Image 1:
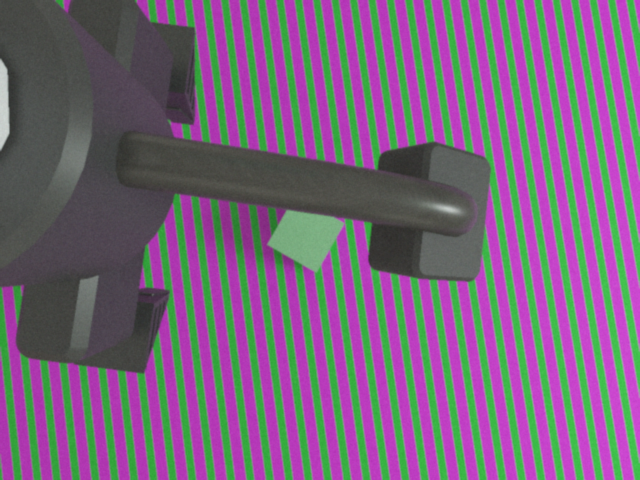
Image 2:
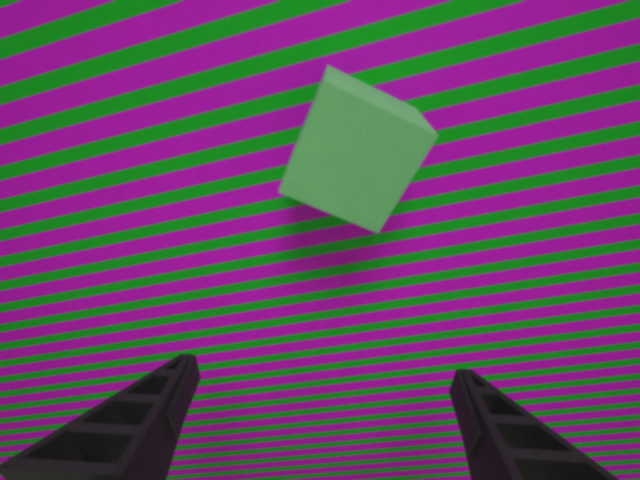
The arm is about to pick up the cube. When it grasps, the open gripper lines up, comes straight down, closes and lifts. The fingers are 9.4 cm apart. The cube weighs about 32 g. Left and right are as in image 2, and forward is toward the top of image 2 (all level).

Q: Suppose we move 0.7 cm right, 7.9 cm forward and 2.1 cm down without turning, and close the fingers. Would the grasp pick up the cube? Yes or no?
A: Yes

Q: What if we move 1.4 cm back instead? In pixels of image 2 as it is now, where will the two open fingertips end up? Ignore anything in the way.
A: (204, 390) and (445, 404)

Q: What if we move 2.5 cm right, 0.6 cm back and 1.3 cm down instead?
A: (270, 351) and (503, 364)

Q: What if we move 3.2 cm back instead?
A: (211, 417) and (437, 430)

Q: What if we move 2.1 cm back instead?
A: (207, 400) and (442, 414)
